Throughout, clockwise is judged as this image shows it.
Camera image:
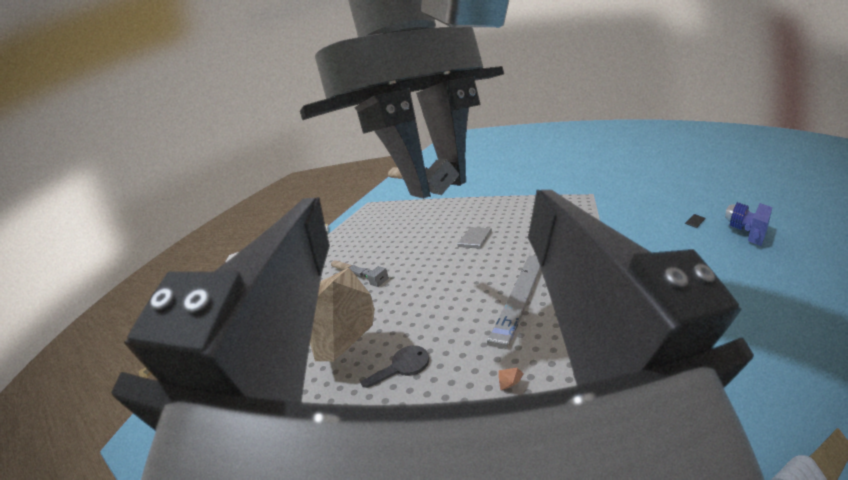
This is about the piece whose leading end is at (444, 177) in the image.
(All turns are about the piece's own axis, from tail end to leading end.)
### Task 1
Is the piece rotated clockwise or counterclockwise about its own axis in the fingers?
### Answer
Counterclockwise
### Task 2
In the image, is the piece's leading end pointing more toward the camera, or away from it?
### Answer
Toward
